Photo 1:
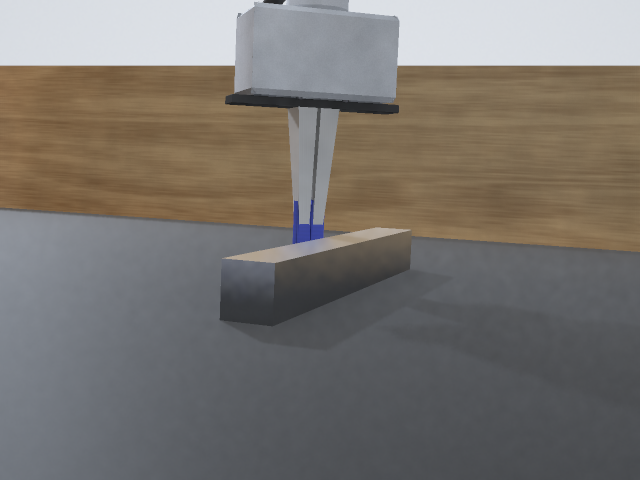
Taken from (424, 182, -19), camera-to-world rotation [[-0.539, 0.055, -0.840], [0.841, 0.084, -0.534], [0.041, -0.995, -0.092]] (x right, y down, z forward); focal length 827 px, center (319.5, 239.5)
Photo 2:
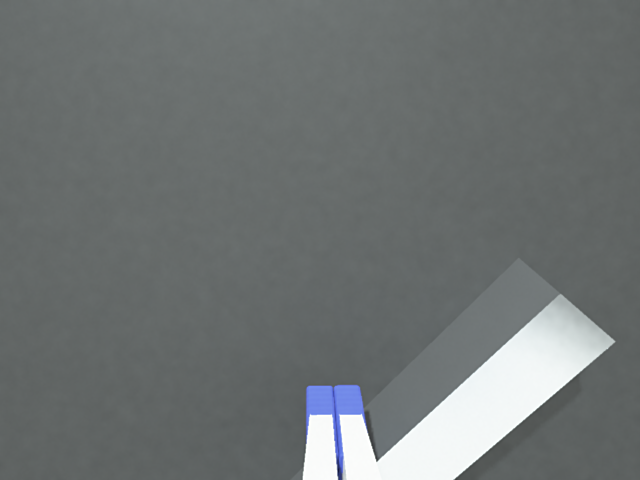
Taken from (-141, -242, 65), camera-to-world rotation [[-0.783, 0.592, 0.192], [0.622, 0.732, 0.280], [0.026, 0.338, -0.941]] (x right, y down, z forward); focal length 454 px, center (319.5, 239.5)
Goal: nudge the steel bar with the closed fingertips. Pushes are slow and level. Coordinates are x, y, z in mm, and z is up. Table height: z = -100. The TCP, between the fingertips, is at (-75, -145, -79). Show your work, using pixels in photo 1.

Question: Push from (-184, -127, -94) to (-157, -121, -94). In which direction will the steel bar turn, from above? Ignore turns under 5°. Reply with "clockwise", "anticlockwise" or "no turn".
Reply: Center of mass: (337, 264)
Path: (398, 258) to (389, 261)
The line of the push goes through the center of mass.
That leaves almost no lever to turn it.
Answer: no turn
